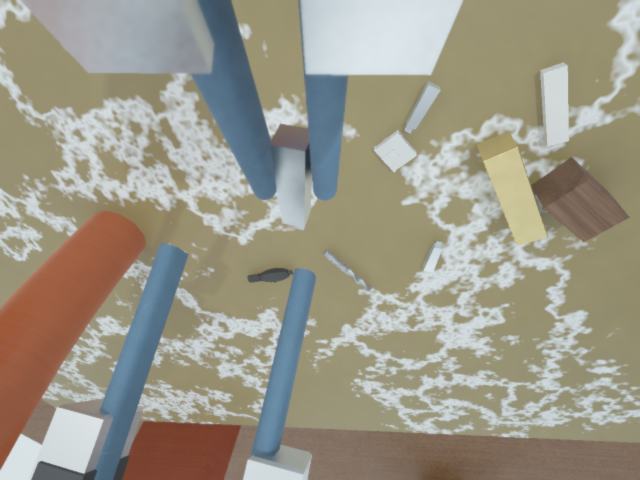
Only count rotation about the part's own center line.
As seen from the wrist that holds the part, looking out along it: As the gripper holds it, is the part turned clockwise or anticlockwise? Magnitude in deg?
14° clockwise

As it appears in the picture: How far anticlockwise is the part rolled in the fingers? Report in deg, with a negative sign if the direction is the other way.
-14
